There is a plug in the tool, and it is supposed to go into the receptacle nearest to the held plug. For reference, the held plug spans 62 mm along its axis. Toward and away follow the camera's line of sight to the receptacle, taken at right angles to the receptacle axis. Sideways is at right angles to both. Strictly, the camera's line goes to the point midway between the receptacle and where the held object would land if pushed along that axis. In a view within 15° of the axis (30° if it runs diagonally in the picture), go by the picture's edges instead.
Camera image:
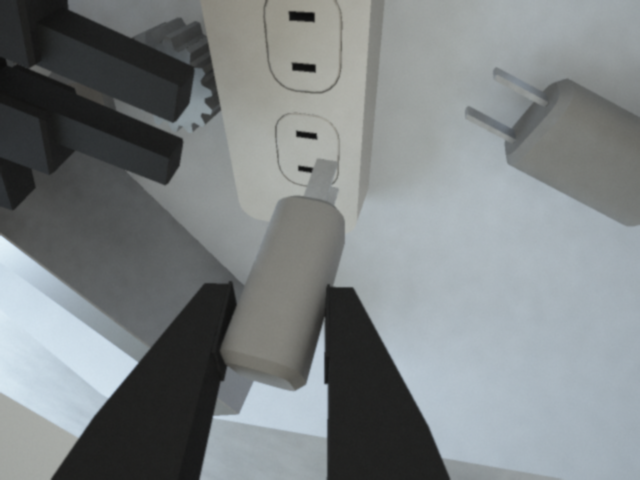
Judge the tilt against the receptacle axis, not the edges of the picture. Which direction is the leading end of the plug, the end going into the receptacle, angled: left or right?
left
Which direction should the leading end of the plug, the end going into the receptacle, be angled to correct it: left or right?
right
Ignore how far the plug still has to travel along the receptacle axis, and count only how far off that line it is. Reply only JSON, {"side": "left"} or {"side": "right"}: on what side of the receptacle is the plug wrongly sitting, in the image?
{"side": "right"}
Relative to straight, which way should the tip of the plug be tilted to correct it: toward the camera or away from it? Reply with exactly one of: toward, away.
away
